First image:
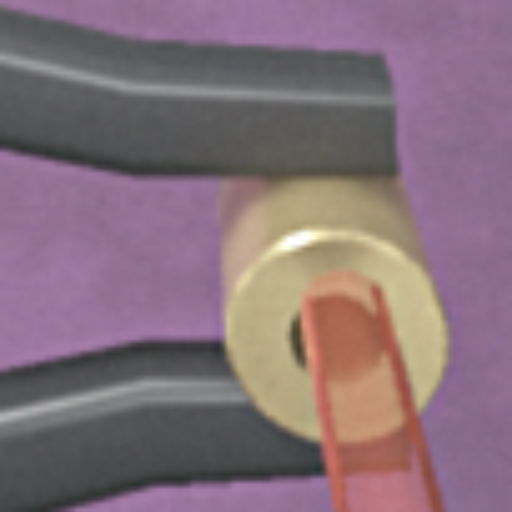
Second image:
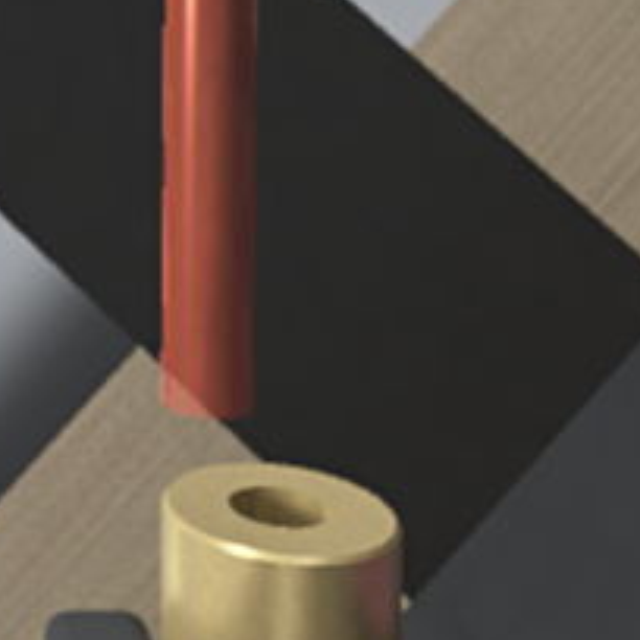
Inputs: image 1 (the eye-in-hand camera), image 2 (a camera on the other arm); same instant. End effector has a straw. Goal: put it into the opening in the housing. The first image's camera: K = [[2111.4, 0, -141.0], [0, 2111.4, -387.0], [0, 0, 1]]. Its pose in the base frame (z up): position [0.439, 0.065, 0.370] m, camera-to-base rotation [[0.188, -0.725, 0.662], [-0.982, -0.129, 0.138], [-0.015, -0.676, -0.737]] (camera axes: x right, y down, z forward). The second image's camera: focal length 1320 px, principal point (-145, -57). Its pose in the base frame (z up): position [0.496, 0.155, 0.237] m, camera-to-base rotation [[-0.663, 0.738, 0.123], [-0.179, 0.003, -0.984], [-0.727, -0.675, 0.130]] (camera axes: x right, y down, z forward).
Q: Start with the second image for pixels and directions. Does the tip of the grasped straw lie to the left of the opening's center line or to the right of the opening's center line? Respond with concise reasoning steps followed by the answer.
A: Tip at (206, 404), opening at (278, 506)
Gap along the axis ≈ 8.4 mm
Pushed straight in, it lands at (206, 505)
Its miss has a component of 72.7 px to the left
Scale that way ≈ 12.67 px/mm
Offset = 72.7 / 12.67 = 5.7 mm
So: left

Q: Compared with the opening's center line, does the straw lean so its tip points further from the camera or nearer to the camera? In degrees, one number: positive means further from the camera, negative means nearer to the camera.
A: -1

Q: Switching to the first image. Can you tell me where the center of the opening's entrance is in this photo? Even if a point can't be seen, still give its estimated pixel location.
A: (337, 339)

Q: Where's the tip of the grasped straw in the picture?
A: (345, 312)

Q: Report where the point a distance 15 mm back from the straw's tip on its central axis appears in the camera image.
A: (363, 397)

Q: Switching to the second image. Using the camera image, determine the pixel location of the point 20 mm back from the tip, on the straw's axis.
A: (208, 162)

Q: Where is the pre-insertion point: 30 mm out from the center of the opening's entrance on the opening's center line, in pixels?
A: (278, 143)

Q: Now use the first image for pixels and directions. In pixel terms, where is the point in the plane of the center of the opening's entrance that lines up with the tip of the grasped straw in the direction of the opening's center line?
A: (337, 272)
